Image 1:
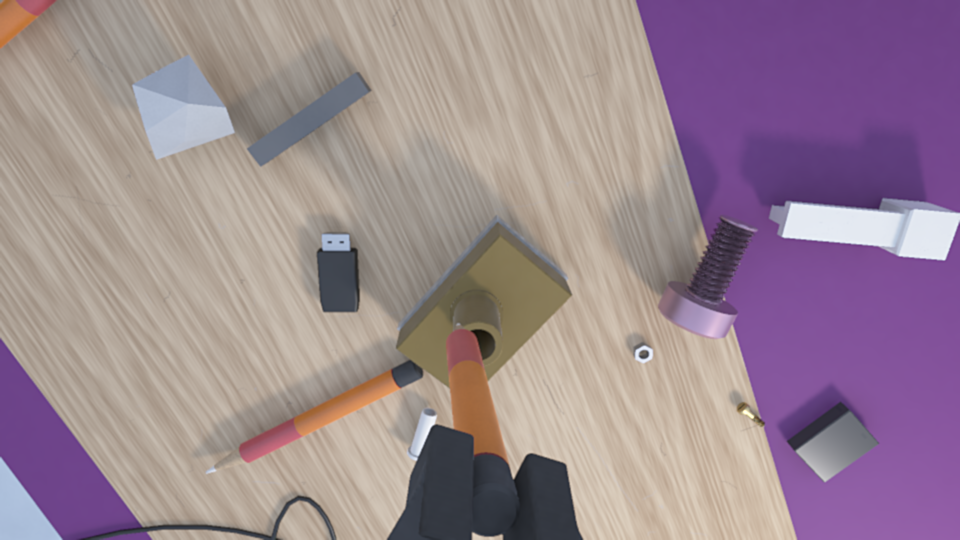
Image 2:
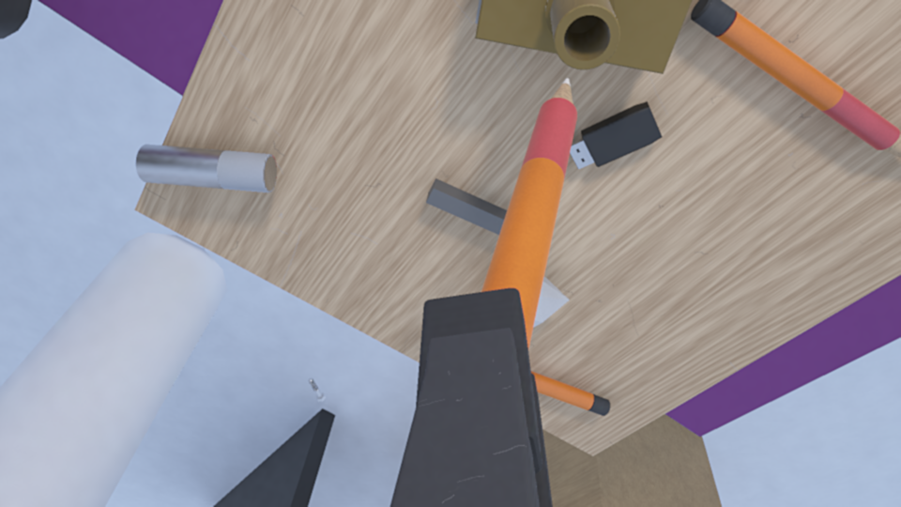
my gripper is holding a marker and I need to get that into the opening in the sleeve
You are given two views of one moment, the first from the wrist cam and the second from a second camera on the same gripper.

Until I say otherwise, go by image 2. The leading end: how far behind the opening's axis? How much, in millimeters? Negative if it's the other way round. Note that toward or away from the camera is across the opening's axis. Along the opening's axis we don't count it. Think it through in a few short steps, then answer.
Image 2: leading end at (567, 80), opening at (586, 38)
Image 1: leading end at (458, 324), opening at (478, 345)
Let g be the gap along the axis, d the offset away from image 2's camera, and s the offset to the right in image 2
s ≈ -9.5 mm
In image 2 it looks 11.2 mm out along the axis: 0.33 g + 0.94 d + 0.06 s = 11.2
In image 1 it looks -9.3 mm out along the axis: 0.45 g - 0.25 d + 0.86 s = -9.3
Solving: g = 3.7 mm, d = 11.2 mm
=> +11.2
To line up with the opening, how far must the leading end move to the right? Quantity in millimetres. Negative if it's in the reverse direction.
+9.5
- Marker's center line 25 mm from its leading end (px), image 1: (461, 341)
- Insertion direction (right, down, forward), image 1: [-0.03, -0.33, 0.94]
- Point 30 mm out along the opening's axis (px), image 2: (595, 70)
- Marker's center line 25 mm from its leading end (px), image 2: (559, 110)
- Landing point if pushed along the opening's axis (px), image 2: (566, 76)
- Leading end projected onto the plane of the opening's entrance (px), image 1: (458, 321)
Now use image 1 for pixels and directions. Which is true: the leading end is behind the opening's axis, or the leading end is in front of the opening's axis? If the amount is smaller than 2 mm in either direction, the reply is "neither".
In front
